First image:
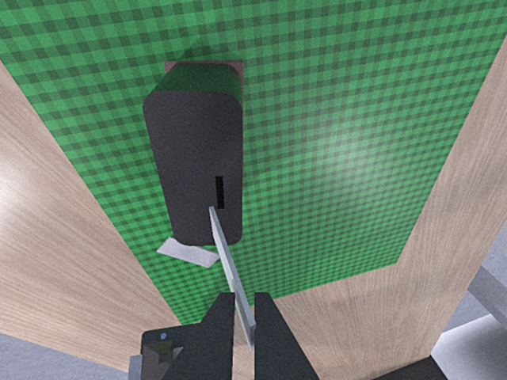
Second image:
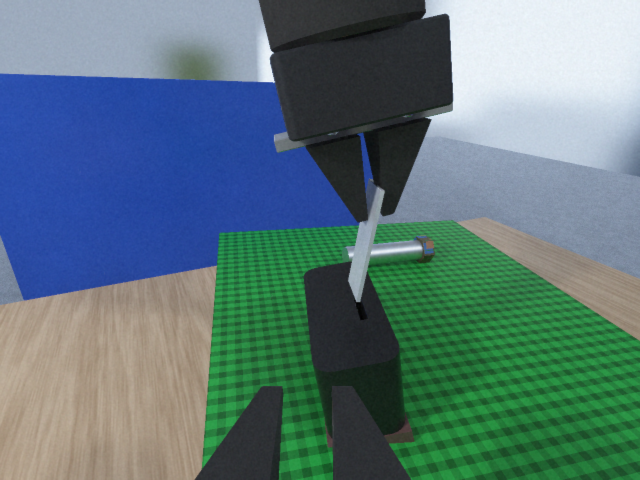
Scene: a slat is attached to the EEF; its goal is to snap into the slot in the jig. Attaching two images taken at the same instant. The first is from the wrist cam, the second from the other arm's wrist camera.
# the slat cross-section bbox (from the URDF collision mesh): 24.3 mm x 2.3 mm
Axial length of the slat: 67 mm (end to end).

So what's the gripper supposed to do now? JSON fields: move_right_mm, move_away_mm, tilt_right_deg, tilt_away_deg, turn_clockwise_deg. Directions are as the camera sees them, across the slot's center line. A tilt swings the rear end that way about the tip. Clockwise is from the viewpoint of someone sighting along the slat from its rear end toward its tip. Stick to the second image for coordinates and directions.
{"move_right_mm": 2.6, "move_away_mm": 7.2, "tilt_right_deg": -17, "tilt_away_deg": -3, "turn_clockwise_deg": 2}
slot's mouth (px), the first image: (220, 193)
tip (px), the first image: (213, 221)
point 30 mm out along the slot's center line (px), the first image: (217, 229)
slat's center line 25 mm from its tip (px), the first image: (224, 254)
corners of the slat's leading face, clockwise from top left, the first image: (209, 206), (213, 205), (217, 235), (213, 236)
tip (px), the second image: (353, 290)
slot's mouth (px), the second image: (360, 306)
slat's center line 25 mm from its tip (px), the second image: (361, 254)
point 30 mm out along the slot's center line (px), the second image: (354, 267)
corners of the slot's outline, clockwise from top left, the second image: (353, 296), (359, 294), (368, 318), (360, 320)
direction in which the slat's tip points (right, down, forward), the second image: [-0.14, 0.91, 0.39]
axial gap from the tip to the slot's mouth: 17.5 mm
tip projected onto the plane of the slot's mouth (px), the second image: (357, 314)
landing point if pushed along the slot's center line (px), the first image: (215, 201)
